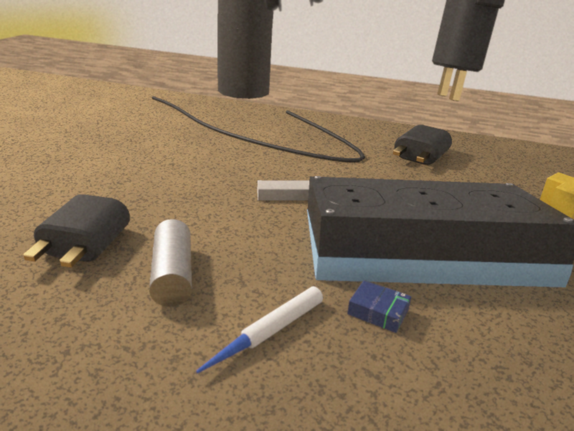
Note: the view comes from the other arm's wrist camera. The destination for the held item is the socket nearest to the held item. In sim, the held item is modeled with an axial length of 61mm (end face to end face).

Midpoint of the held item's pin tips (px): (447, 98)
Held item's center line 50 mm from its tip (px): (470, 9)
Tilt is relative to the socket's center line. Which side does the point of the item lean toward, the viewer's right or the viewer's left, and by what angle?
The viewer's left, 6°
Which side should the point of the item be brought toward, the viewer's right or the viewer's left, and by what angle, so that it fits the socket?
The viewer's right, 6°
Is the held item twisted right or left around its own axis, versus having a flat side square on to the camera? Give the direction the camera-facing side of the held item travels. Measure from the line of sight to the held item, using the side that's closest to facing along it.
Right
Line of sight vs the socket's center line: 74°
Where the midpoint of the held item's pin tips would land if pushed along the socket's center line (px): (432, 196)
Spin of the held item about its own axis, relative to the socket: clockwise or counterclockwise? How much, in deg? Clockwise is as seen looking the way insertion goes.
0°
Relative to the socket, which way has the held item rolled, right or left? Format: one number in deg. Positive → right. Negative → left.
0
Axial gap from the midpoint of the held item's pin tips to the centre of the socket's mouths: 62.6 mm
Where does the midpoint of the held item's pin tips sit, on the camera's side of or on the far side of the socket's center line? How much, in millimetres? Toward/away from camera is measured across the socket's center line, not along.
Unclear from this view: probably between 0.0 mm and 10.0 mm to the far side. A closer look or another angle would help.
